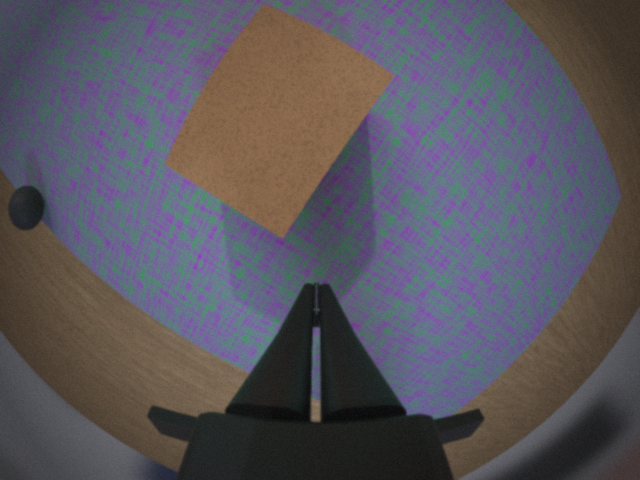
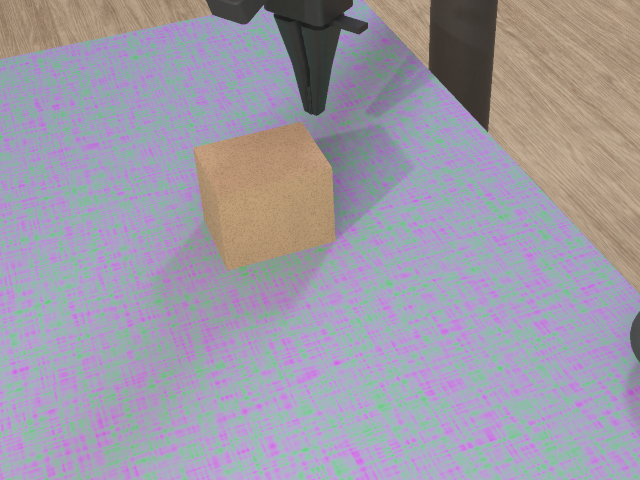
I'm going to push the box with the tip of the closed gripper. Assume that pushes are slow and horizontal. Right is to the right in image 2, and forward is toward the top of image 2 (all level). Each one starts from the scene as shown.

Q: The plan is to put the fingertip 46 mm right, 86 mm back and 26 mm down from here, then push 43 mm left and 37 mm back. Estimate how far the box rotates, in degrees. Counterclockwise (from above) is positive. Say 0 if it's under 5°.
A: -23

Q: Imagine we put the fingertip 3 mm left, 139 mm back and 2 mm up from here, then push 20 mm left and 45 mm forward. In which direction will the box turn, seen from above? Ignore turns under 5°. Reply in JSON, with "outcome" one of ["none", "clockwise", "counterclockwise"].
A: {"outcome": "counterclockwise"}

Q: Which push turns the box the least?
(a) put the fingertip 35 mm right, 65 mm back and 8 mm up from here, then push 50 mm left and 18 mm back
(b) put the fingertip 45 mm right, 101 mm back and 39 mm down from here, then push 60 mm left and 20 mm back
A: (a)

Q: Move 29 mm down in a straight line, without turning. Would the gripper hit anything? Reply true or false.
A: false
